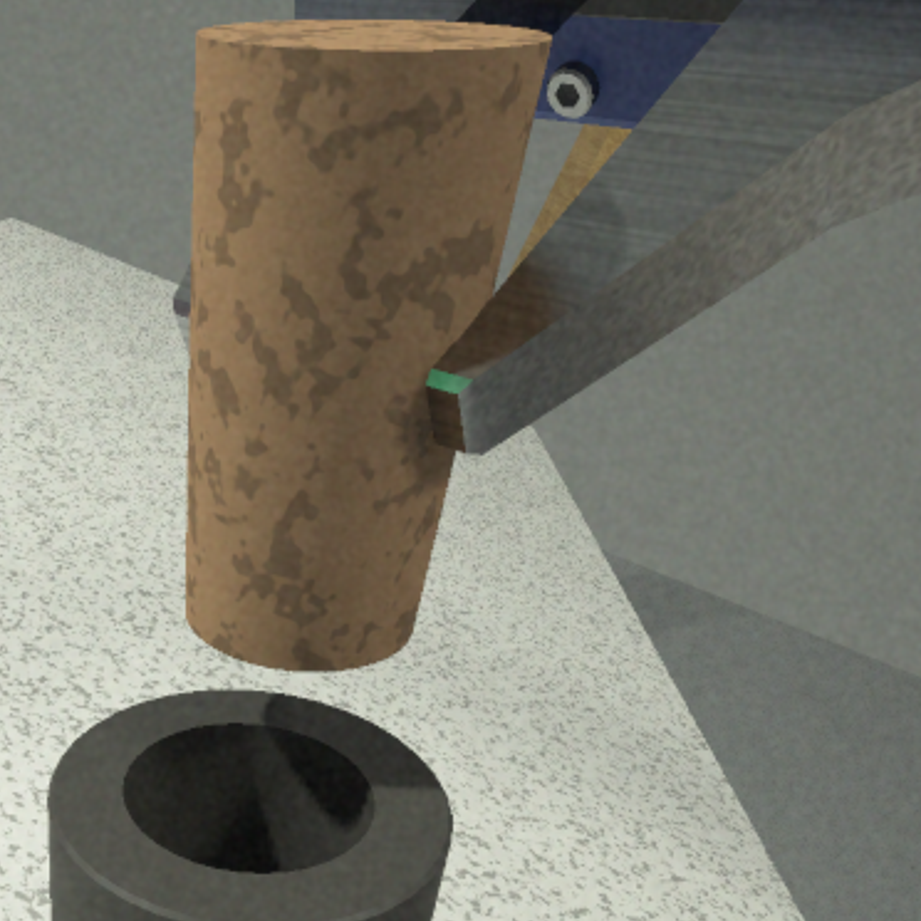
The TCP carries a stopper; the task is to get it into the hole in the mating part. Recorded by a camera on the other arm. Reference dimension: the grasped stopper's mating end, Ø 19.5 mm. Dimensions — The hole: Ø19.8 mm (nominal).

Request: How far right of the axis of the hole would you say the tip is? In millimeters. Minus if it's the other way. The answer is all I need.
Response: 2.3
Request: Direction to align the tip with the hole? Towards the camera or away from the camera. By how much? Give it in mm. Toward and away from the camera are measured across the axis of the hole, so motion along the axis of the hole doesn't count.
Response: Towards, 10.4 mm
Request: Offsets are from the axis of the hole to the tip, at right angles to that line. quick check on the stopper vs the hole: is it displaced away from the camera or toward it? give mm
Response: away from the camera, 10.4 mm
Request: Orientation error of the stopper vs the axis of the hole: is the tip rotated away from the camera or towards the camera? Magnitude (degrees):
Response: 0°
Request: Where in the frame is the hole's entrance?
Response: (247, 792)
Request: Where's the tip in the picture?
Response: (298, 614)
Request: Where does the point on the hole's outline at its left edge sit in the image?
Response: (124, 778)
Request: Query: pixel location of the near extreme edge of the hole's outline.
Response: (237, 872)
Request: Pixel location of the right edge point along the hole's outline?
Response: (374, 806)
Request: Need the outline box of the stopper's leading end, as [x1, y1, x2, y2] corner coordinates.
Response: [185, 564, 413, 672]
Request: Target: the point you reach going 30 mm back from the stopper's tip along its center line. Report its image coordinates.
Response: (350, 193)
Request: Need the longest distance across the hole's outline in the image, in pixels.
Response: 252 px
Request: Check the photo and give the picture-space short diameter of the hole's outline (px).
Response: 148 px
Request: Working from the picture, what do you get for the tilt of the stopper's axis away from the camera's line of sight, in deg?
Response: 62°
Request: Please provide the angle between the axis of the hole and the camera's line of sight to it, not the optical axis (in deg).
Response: 54°
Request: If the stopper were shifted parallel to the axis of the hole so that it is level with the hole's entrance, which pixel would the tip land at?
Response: (284, 724)
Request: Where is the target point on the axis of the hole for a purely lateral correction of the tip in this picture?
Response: (259, 677)
